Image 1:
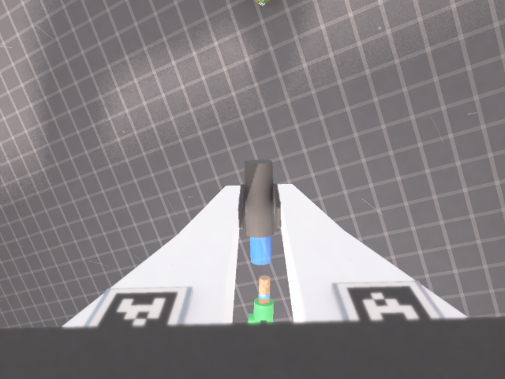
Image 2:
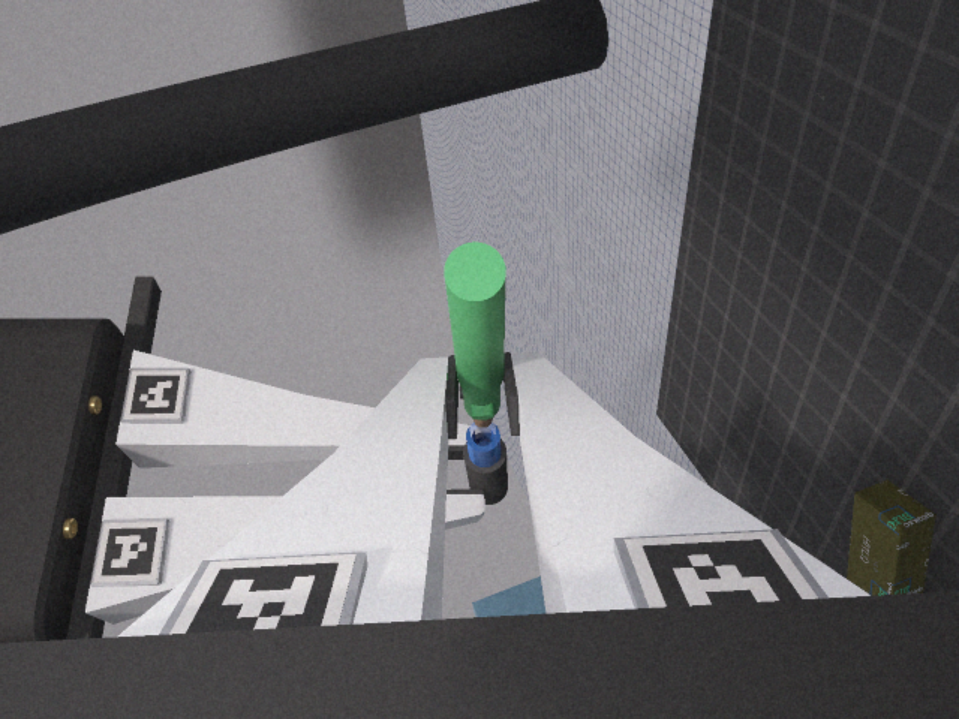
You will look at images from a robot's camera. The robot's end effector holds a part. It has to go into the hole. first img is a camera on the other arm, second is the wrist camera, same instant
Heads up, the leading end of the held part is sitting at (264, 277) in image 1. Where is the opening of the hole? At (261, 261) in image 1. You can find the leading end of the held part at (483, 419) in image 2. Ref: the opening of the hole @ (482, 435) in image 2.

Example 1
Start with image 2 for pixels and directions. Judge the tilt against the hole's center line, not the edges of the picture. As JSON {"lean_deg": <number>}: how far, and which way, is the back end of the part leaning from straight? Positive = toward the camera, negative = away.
{"lean_deg": 3}

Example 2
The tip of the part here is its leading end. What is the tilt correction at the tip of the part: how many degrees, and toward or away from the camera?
3° toward the camera

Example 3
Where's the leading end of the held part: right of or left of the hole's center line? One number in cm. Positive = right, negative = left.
0.1

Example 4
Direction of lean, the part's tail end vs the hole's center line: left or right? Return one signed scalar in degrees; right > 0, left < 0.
1

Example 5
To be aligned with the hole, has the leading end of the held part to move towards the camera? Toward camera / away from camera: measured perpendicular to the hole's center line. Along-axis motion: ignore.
yes
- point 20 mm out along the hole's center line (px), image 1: (262, 303)
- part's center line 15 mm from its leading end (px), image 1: (263, 308)
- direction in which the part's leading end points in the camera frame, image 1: [0.03, -0.98, -0.22]
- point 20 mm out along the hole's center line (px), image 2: (479, 404)
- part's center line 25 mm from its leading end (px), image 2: (480, 381)
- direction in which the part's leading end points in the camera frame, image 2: [0.02, 0.41, 0.91]
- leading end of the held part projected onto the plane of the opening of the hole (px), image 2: (484, 430)
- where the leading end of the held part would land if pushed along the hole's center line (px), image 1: (264, 260)

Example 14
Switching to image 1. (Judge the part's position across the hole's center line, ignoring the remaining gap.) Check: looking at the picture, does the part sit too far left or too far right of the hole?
Too far right

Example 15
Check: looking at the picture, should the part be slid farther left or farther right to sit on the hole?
Farther left
